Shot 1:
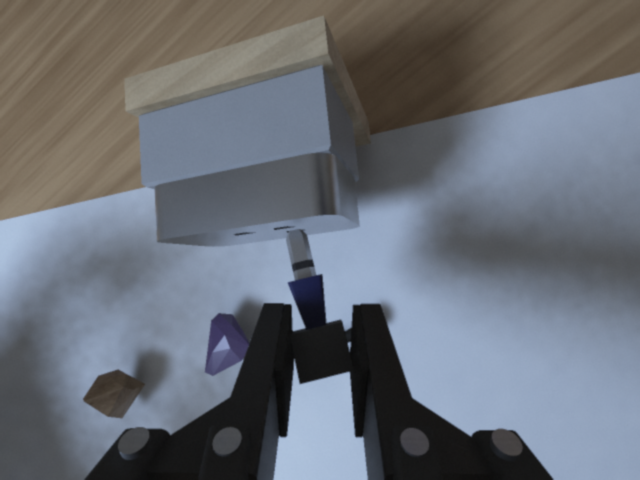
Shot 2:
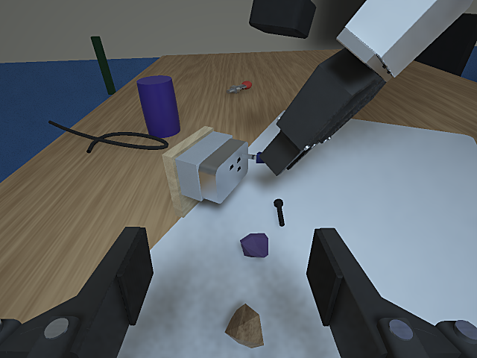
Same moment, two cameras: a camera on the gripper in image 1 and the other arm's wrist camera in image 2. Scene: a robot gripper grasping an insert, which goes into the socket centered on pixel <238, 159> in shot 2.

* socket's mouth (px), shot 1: (282, 227)
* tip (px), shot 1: (294, 230)
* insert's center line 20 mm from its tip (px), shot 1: (310, 298)
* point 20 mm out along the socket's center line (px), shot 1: (288, 294)
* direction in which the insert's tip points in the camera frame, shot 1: [-0.23, -0.96, 0.18]
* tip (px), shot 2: (242, 155)
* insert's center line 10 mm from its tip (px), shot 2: (253, 156)
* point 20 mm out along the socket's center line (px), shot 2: (258, 164)
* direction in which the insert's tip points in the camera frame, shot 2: [-0.94, -0.15, 0.32]
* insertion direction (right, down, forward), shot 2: [-0.87, -0.25, 0.41]
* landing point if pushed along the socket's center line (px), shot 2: (241, 155)
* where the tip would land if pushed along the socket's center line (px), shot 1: (294, 224)

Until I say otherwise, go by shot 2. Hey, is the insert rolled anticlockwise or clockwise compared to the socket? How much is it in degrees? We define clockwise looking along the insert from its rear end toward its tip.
Unclear from this view: probably between 22° clockwise and 12° anticlockwise. A closer look or another angle would help.

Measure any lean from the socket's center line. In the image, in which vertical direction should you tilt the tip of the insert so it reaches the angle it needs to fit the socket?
Up

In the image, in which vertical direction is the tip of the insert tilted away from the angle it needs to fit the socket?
Down

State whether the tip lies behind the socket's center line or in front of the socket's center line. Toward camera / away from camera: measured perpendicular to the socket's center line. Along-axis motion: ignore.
behind

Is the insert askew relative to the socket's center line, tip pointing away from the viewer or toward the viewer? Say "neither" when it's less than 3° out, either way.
toward

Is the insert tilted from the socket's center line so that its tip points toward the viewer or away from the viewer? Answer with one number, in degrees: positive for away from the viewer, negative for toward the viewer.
-6

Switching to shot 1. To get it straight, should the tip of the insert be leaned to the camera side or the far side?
Lean it 5° to the camera side.
